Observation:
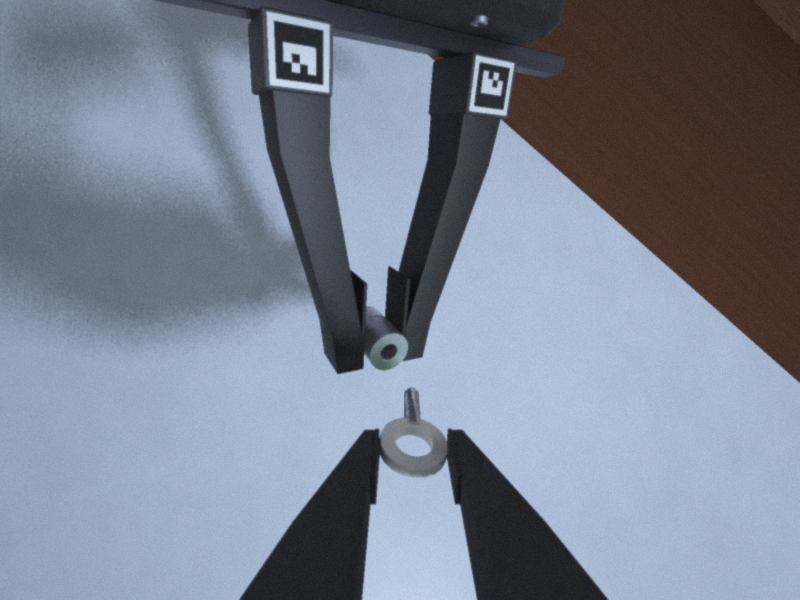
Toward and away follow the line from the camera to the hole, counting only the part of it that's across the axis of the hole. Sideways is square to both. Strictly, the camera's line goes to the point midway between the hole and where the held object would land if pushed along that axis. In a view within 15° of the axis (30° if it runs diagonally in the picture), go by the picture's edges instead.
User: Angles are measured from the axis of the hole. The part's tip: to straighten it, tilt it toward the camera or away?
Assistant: Toward, by 15.5°.
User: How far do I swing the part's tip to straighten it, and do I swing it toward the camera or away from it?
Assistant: 15.5°, toward the camera
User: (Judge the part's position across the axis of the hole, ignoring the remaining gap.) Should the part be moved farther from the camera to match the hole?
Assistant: No
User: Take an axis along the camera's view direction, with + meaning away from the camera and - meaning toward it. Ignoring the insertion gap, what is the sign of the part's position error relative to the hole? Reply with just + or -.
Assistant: +
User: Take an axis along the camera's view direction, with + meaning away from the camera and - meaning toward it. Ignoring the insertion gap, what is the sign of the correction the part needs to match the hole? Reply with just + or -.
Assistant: -
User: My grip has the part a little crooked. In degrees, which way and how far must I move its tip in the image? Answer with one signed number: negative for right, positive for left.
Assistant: 22.3°
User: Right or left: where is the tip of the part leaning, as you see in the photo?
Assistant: right
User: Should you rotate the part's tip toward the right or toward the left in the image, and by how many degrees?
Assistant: Toward the left, 22.3°
